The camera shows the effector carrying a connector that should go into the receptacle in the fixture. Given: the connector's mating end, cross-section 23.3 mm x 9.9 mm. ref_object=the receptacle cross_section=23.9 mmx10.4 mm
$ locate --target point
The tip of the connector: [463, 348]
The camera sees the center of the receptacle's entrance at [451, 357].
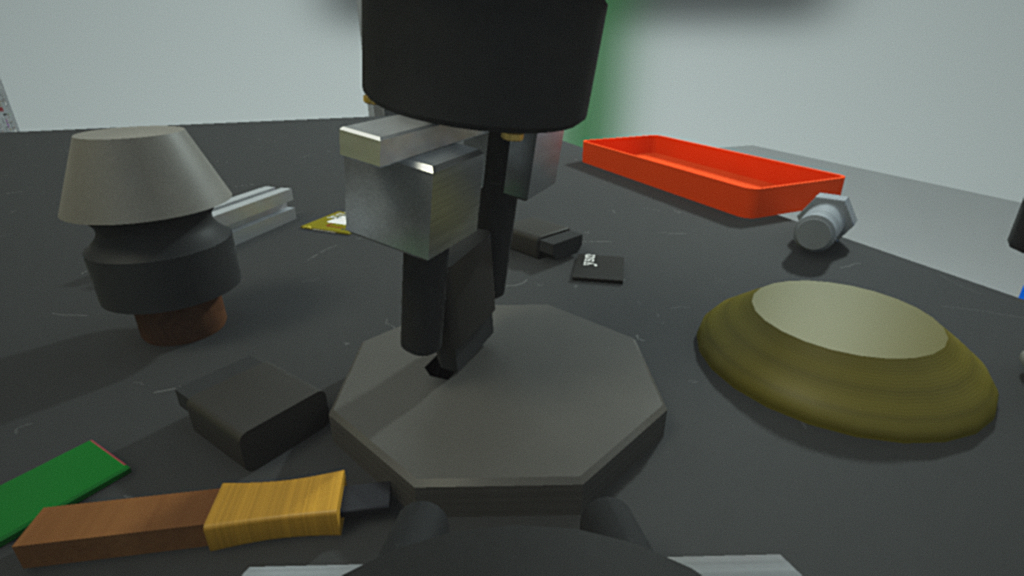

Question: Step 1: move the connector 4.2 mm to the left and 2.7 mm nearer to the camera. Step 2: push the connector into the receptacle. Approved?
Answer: Not yet. Swing the connector's top 3° to the right and 6° further from the camera, pivoting on its tip. Twist it 5° anticlockwise, as seen from its top. Then make that move, and guide it straight in.
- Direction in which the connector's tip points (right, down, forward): [0.04, 0.86, 0.51]
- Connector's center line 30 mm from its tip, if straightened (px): [459, 263]
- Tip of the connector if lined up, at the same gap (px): [450, 353]
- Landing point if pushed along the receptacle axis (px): [463, 352]
